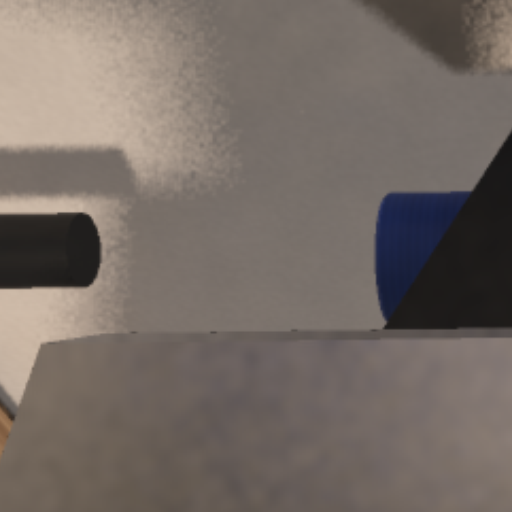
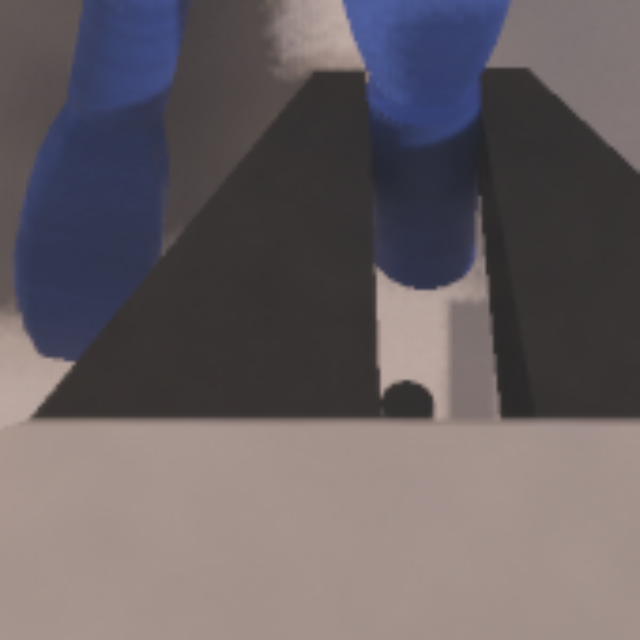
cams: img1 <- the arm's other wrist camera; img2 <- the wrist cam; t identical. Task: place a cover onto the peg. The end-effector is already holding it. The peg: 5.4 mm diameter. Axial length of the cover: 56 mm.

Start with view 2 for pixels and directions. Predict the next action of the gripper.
Shift the cover 2 mm left. Then guide it straight on.
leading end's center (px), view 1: (387, 259)
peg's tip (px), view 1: (84, 250)
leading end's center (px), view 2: (423, 250)
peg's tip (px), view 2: (407, 403)
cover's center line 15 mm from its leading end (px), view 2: (423, 128)
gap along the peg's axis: 22 mm
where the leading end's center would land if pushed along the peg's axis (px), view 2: (422, 403)
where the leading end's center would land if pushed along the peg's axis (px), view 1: (92, 263)
